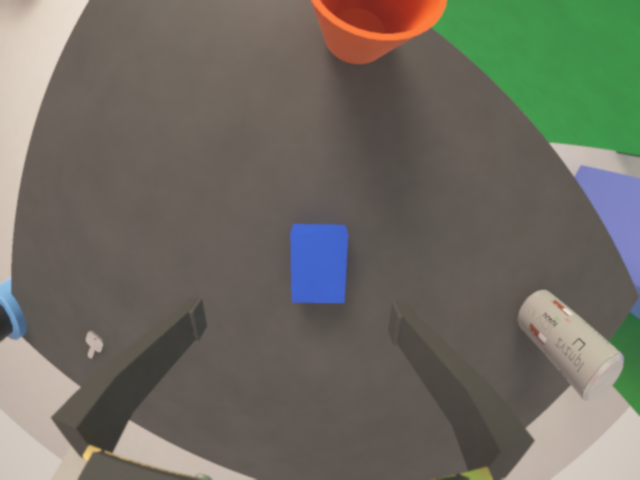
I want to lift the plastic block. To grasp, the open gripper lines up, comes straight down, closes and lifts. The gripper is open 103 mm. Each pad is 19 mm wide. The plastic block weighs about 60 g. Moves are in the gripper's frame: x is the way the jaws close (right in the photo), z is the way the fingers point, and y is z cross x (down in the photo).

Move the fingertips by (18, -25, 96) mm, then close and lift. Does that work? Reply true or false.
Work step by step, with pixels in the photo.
Open fingertips: (261, 223) and (388, 224)
Their height above the table: 10 mm
Way in: clear.
The fingers overlap it by 16 mm from their tips.
Width at the pads: 43 mm
Once gripped, the pads press on it head-on.
Weight: about 60 g
Center of mass: (318, 263), 29 mm horizontally from the middle of where it's gripped
The pads can hold that.
Answer: true

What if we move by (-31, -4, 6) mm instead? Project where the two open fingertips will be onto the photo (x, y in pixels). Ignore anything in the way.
(160, 298) and (332, 305)

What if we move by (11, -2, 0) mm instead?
(221, 310) and (408, 312)

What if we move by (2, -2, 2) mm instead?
(207, 307) and (392, 310)

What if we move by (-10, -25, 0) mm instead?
(182, 271) and (376, 275)
